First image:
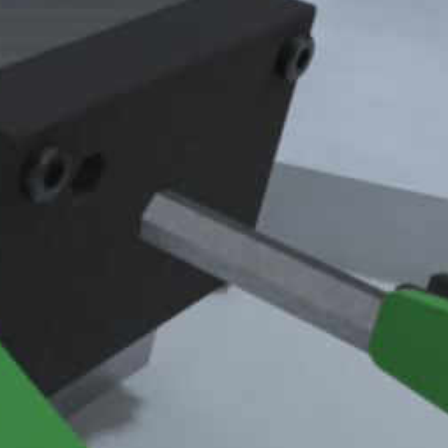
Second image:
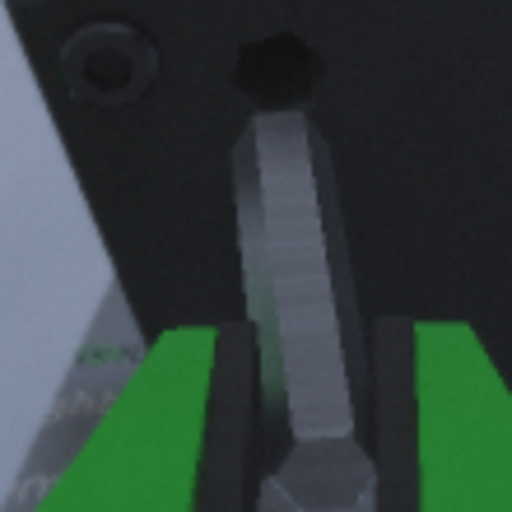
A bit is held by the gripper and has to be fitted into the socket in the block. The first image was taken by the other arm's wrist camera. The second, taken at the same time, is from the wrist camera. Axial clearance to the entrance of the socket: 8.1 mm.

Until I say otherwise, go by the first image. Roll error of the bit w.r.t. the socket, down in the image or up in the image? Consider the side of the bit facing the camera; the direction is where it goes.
up

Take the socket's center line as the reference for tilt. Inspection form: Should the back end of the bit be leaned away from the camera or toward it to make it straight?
The back end should be leaned 3.6° toward the camera.

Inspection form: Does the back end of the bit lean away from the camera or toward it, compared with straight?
The back end leans 3.6° away from the camera.

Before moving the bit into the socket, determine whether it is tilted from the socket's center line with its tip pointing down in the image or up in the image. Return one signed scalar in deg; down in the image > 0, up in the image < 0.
+1.8

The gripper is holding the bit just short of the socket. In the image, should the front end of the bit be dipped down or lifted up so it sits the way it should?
up
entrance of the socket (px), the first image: x=89, y=178
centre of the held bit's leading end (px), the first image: x=151, y=212
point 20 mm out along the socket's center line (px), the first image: x=255, y=265
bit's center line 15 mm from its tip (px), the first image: x=289, y=279
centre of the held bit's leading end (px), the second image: x=279, y=145
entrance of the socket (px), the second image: x=278, y=75
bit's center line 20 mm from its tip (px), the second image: x=307, y=345
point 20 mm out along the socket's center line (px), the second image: x=281, y=258
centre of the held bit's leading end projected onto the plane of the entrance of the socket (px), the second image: x=278, y=76
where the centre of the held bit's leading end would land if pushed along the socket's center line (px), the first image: x=88, y=179
